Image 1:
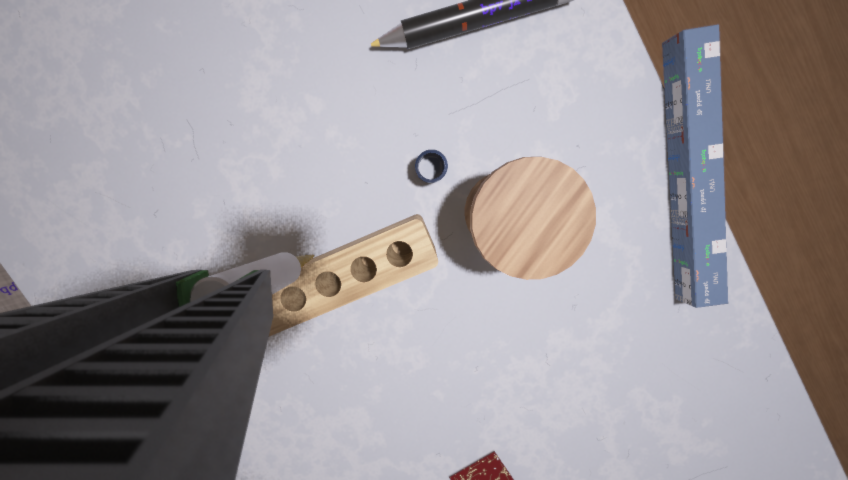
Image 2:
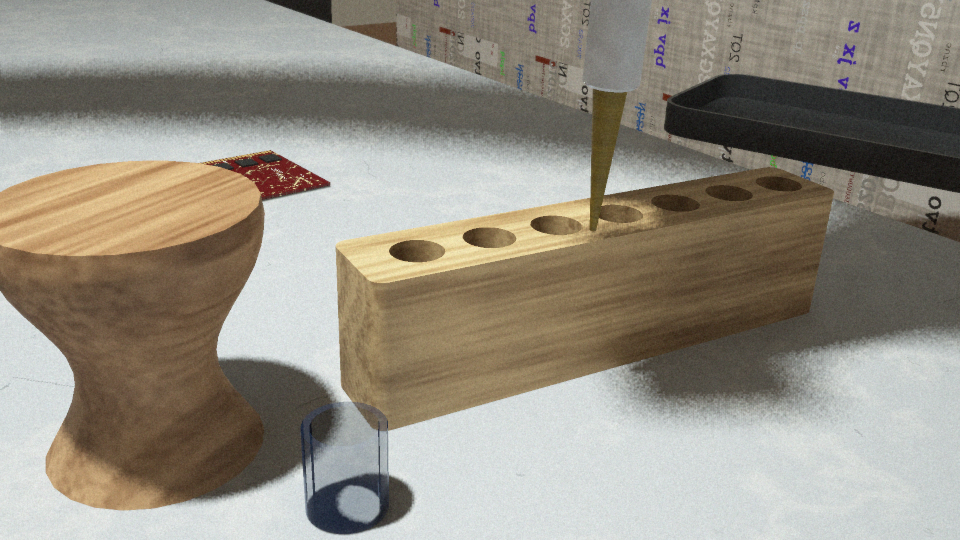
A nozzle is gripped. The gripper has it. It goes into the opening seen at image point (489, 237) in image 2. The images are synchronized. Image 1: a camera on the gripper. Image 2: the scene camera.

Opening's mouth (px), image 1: (363, 269)
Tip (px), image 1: (312, 255)
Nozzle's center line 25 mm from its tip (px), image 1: (299, 262)
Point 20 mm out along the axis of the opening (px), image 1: (358, 276)
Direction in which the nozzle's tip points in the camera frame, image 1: [0.04, -0.10, 0.99]
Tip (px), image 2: (592, 229)
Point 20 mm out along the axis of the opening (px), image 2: (491, 176)
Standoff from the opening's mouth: 6.3 mm
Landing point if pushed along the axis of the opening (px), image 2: (591, 248)
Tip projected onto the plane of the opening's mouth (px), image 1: (315, 254)
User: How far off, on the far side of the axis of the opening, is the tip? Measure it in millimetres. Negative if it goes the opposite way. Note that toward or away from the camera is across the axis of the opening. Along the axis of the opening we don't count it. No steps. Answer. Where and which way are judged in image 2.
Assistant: -4.1
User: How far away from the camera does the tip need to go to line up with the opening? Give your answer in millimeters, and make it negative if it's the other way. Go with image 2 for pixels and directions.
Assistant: +4.1
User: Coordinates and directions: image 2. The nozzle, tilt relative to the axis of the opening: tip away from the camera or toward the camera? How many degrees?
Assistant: Away, 2°
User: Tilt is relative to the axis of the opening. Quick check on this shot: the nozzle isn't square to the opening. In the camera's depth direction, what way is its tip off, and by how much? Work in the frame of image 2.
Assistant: Away from the camera, 2°
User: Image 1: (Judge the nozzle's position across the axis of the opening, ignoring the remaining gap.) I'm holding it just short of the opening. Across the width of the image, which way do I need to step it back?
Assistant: To the right.
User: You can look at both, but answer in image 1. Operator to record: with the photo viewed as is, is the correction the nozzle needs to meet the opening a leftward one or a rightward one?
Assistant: Rightward
